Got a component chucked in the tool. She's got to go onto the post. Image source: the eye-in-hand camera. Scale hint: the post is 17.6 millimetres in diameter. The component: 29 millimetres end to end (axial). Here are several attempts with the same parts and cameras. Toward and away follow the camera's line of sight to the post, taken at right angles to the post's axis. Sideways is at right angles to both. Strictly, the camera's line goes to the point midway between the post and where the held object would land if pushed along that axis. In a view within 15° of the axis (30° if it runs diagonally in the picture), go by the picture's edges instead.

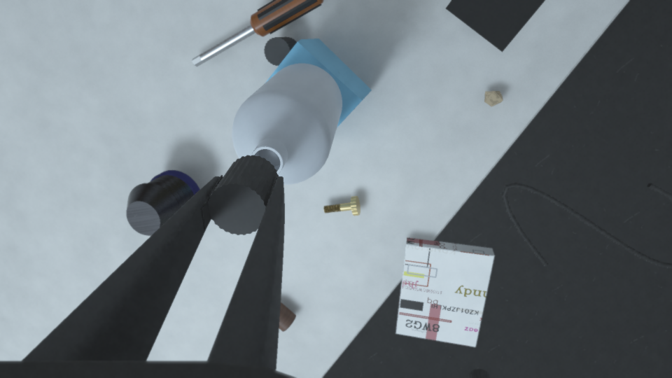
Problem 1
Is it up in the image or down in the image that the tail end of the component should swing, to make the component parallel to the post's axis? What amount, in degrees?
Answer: 0°
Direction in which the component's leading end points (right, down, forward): [0.04, -0.44, 0.90]

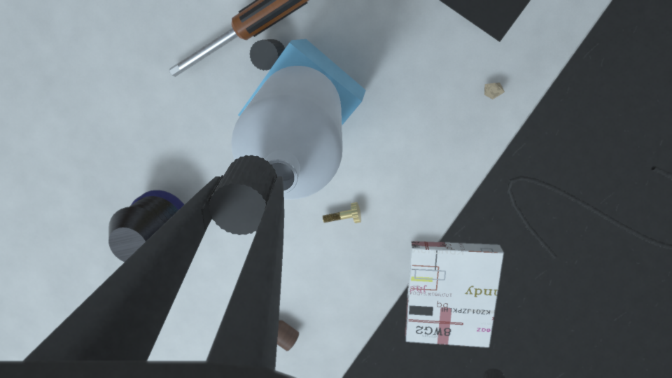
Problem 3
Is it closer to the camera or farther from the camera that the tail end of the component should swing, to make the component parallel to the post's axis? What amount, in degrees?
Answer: 0°
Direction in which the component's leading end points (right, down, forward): [0.00, -0.44, 0.90]

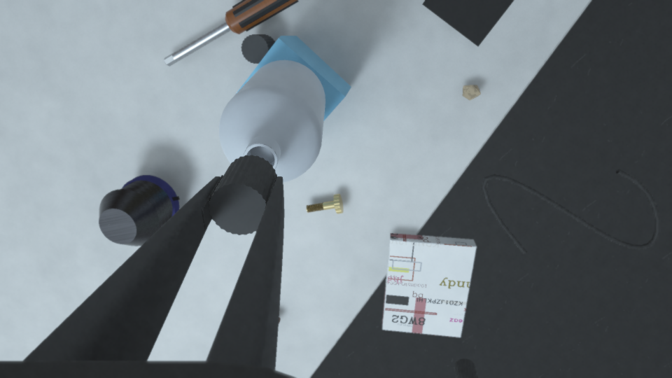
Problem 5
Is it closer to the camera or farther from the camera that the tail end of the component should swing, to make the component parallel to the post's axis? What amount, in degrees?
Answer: 0°
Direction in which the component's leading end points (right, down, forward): [0.00, -0.44, 0.90]

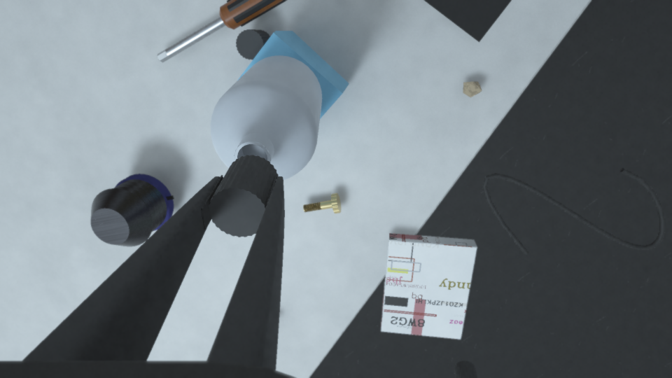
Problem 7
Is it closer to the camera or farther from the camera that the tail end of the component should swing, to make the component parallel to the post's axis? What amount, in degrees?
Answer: Closer, 4°
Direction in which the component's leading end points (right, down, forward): [0.03, -0.50, 0.87]

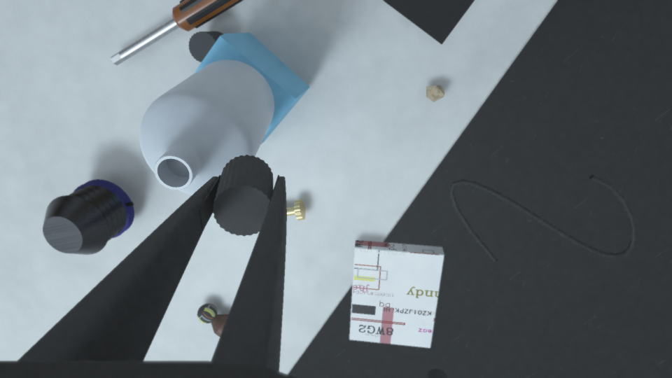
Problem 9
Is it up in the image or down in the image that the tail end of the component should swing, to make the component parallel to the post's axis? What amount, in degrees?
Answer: Up, 1°
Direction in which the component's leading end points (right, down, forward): [-0.13, -0.47, 0.87]

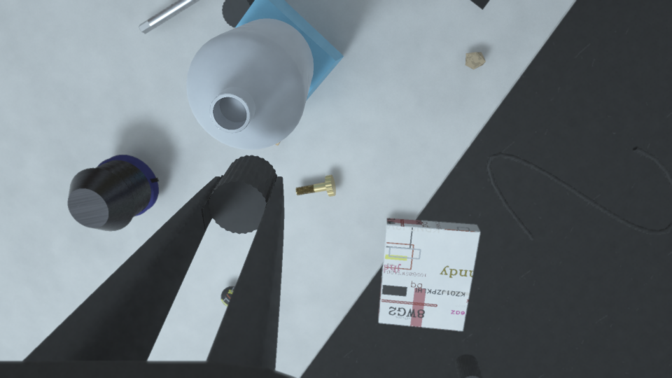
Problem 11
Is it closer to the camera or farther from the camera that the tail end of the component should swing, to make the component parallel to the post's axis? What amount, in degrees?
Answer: Farther, 1°
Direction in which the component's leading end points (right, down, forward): [0.00, -0.41, 0.91]
